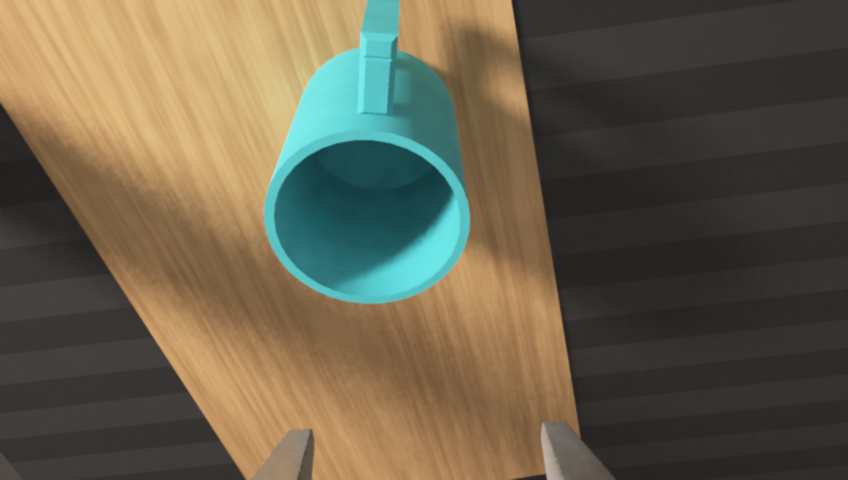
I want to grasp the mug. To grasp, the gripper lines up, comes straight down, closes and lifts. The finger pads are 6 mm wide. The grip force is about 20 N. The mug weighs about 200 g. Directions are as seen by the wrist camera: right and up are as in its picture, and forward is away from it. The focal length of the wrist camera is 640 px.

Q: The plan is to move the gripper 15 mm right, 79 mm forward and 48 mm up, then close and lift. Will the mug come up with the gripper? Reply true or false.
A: false

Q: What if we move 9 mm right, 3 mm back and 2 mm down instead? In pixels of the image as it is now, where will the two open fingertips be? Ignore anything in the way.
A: (348, 446) and (581, 439)

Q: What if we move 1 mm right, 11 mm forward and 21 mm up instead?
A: (324, 338) and (536, 332)

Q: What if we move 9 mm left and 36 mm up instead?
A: (276, 282) and (504, 275)

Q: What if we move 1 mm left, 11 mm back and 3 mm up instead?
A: (299, 435) and (545, 428)
